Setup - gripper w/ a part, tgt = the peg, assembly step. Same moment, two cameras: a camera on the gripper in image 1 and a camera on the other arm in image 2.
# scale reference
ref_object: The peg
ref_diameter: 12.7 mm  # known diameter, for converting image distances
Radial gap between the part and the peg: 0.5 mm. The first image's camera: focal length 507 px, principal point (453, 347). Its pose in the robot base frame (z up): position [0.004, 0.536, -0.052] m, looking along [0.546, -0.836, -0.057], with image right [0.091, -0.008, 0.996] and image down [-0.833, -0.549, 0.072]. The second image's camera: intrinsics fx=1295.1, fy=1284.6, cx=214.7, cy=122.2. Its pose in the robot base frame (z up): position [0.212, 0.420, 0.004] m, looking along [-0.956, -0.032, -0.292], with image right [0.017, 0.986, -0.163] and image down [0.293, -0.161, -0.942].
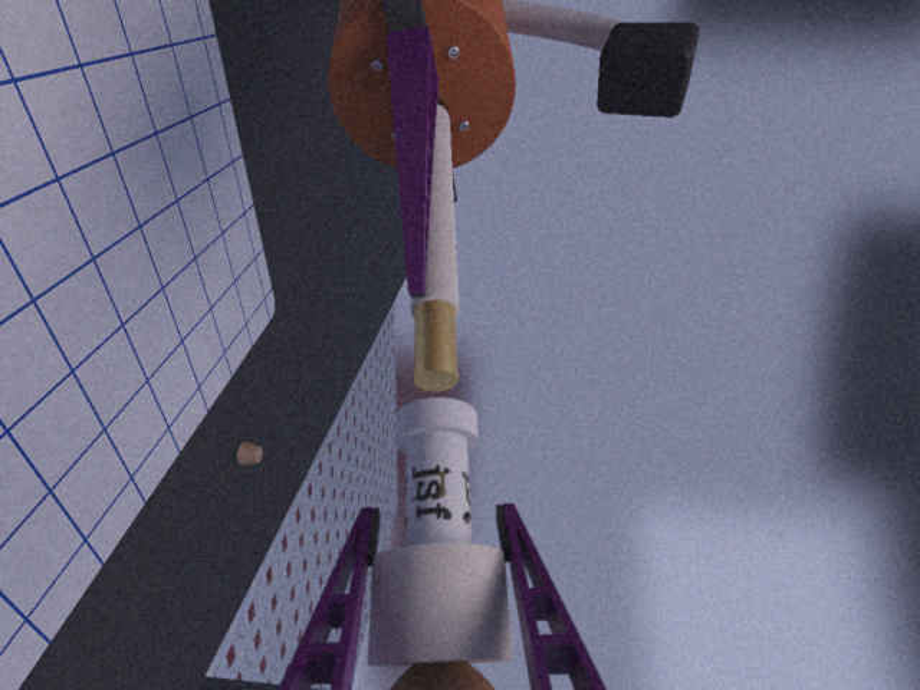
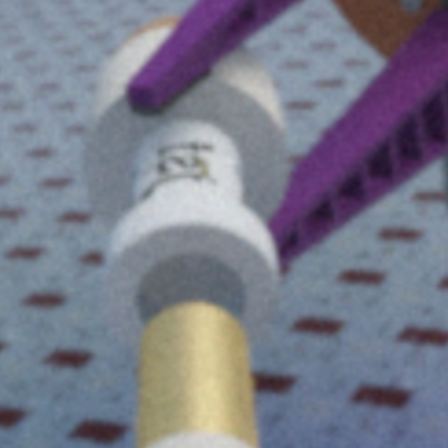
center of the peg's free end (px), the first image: (435, 381)
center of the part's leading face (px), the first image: (436, 415)
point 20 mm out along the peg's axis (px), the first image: (437, 446)
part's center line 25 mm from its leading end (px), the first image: (438, 506)
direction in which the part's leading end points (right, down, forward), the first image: [-0.03, -0.84, 0.55]
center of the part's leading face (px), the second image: (191, 299)
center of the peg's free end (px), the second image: (193, 349)
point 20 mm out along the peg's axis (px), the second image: (189, 263)
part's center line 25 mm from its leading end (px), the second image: (187, 206)
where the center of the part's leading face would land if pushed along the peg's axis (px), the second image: (193, 349)
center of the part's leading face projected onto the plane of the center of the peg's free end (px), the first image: (435, 381)
